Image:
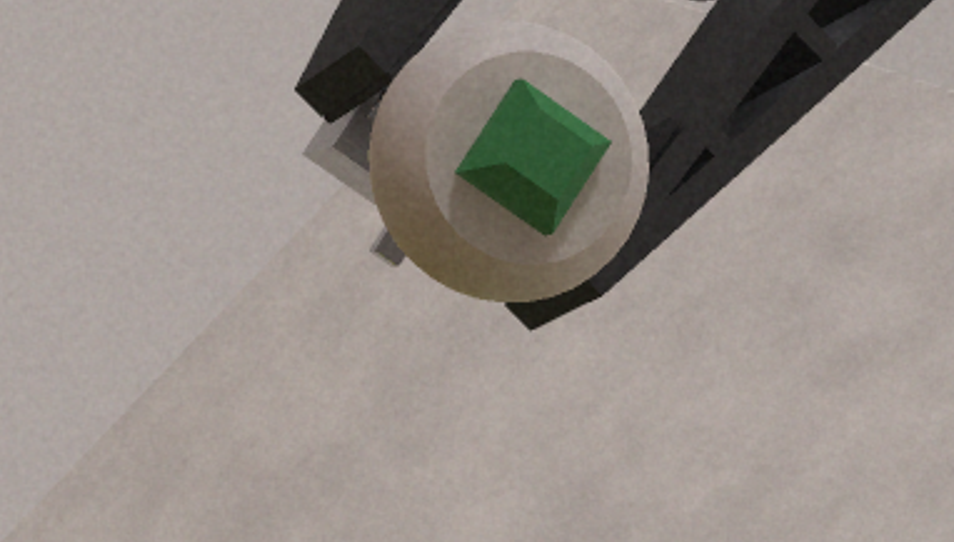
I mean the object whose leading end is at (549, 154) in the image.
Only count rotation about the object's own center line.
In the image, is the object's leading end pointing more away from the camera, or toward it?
Toward

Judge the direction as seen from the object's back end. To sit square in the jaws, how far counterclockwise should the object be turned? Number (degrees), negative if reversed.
11
